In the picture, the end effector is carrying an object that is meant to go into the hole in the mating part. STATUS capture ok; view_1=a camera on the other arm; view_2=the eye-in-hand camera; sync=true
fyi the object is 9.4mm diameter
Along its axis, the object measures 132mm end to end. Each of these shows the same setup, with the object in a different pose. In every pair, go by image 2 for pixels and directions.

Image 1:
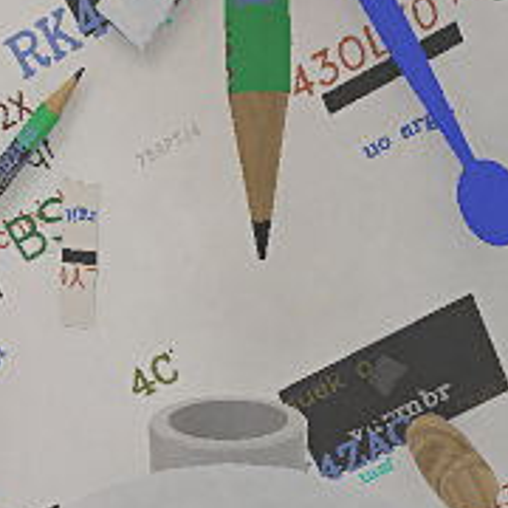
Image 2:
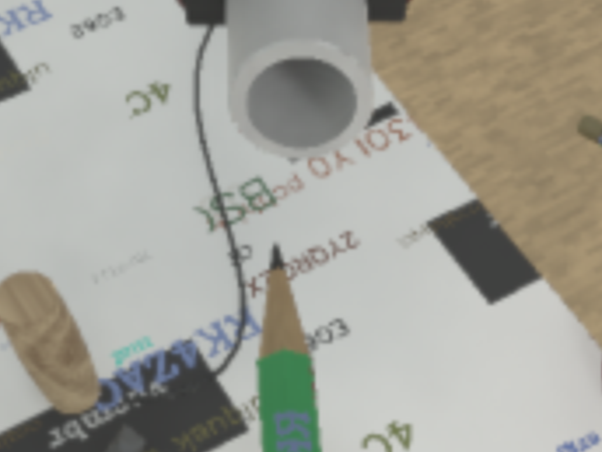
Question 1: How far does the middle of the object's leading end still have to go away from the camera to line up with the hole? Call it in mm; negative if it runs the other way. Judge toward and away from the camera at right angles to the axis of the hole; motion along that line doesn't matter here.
-5.2
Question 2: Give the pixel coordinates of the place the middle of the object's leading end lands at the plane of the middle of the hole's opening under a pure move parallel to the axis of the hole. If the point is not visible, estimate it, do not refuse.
(271, 132)

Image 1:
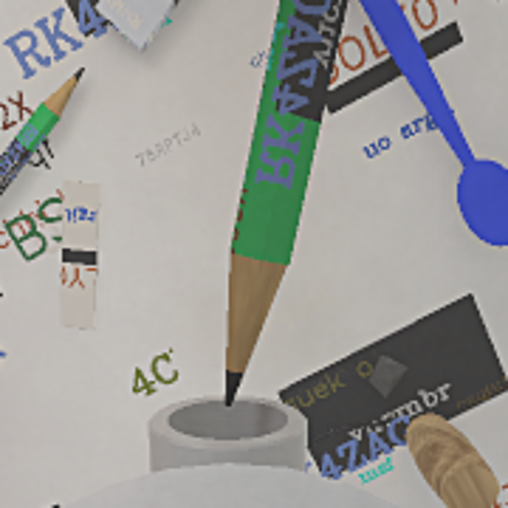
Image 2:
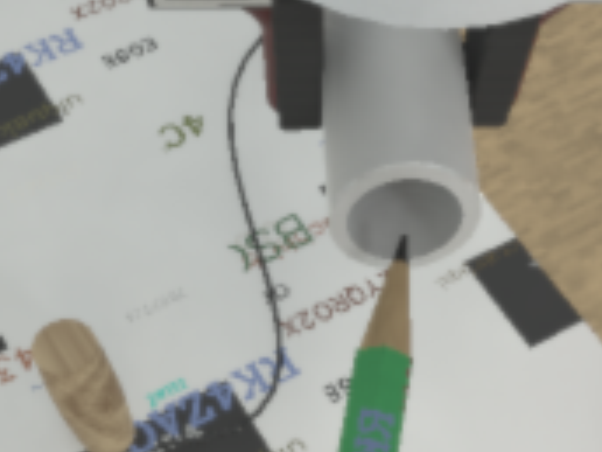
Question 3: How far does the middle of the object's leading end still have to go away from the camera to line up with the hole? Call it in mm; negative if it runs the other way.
-1.2
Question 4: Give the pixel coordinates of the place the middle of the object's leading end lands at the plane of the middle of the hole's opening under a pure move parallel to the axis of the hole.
(403, 227)

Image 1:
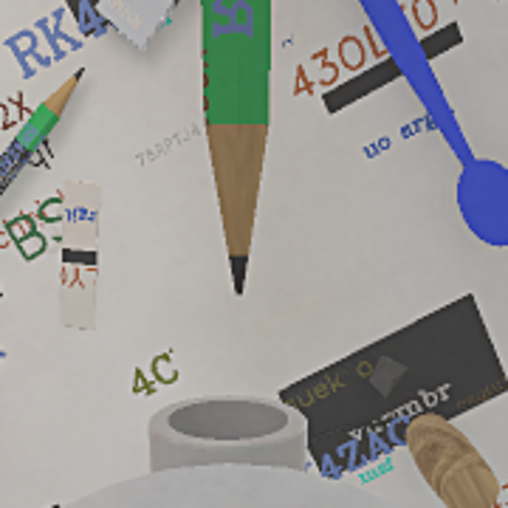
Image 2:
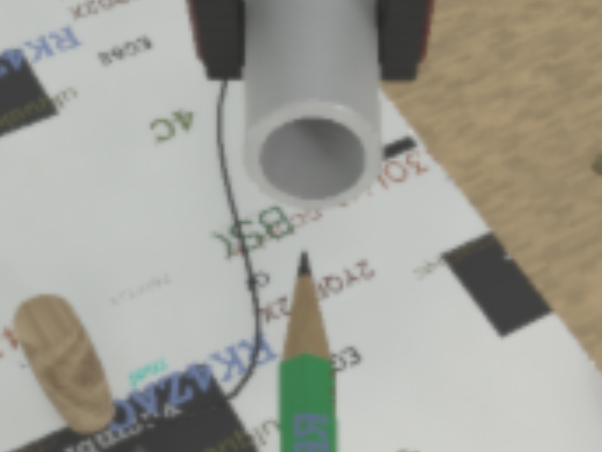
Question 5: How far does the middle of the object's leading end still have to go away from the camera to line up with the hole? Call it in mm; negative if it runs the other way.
-0.4
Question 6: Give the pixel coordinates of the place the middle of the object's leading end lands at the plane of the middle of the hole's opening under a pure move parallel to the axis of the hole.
(303, 163)
